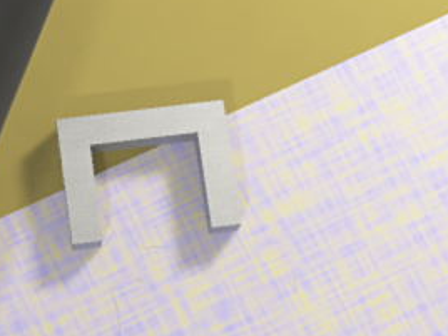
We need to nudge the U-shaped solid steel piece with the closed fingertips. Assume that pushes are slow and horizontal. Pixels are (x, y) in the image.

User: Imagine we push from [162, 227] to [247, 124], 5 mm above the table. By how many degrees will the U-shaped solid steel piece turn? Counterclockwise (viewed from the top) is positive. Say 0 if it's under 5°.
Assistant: 38
